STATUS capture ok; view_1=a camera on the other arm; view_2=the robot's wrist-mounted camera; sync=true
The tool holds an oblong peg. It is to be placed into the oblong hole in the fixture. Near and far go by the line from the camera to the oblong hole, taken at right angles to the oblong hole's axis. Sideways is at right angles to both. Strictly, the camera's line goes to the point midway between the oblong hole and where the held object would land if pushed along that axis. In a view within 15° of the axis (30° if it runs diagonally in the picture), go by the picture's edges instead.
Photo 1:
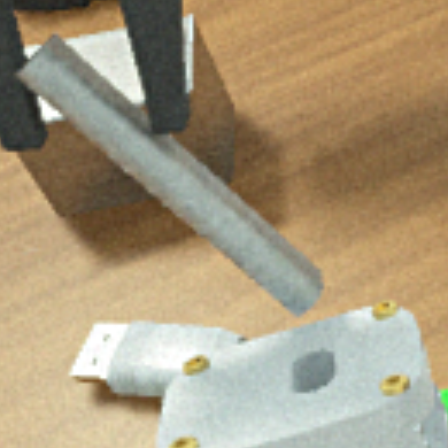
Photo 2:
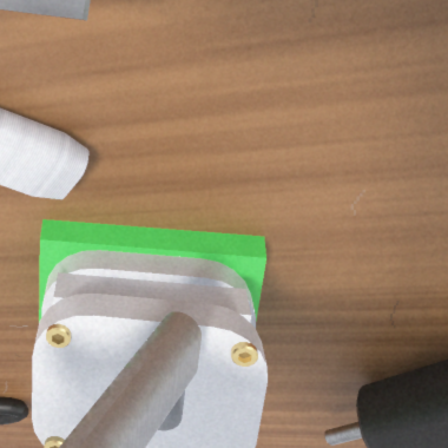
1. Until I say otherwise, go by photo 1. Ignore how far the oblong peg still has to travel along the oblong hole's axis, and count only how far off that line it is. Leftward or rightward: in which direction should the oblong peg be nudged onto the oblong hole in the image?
Leftward
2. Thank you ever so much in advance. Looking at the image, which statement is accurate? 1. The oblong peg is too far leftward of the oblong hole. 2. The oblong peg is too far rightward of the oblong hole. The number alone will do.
2
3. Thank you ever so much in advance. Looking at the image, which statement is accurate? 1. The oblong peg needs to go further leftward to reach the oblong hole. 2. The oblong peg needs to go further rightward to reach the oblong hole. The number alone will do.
1
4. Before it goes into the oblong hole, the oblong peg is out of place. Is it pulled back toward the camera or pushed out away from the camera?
Pushed out
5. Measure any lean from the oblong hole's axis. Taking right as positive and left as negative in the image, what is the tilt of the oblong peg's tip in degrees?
27°
